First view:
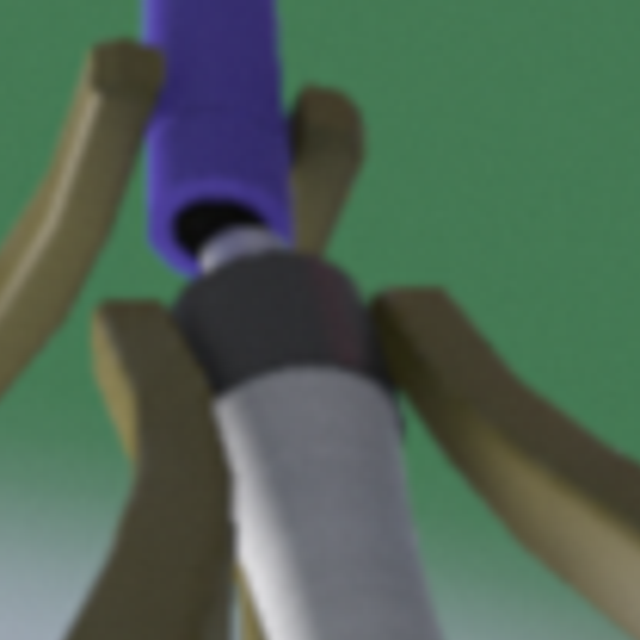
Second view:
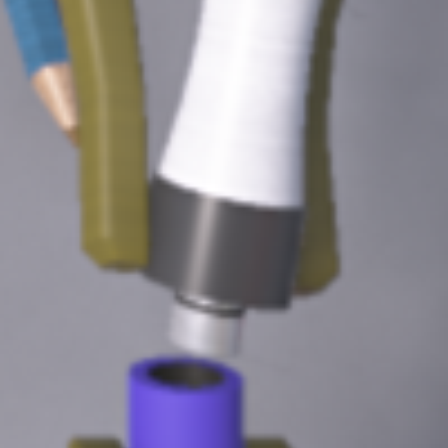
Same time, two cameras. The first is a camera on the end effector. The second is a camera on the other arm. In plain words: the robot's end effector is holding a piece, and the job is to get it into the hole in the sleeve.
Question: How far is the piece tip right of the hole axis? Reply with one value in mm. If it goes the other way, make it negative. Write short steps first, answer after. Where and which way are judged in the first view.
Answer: Leading end at [246, 259], hole at [219, 231]
Gap along the axis ≈ 2.7 mm
Pushed straight in, it lands at [245, 233]
Its miss has a component of 25.3 px right
Scale that way ≈ 12.54 px/mm
Offset = 25.3 / 12.54 = 2.0 mm
Answer: 2.0
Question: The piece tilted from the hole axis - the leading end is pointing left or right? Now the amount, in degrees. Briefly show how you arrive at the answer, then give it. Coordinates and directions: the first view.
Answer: Leading end at [246, 259]
30 mm back along its center line: [345, 599]
If it were straight, that would be at [262, 597]
The difference has a component of 83.1 px right
At about 14.77 px/mm, that's 83.1 / 14.77 = 5.6 mm
Its tail end leans asin(5.6 / 30) = 11° that way, so its leading end points left
Answer: Left, 11°
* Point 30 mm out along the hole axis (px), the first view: [231, 559]
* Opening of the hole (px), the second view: [185, 374]
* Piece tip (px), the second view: [203, 346]
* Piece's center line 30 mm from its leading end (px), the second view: [250, 63]
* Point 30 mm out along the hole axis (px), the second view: [184, 87]
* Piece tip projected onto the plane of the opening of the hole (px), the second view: [203, 373]
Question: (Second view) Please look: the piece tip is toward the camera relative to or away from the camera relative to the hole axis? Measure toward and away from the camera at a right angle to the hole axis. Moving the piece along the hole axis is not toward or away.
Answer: Away
